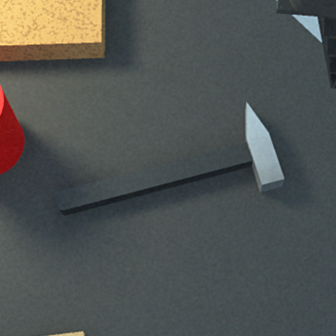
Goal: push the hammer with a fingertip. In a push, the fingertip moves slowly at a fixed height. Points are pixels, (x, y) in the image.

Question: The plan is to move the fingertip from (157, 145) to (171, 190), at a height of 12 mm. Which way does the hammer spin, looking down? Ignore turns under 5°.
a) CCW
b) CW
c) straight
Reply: a
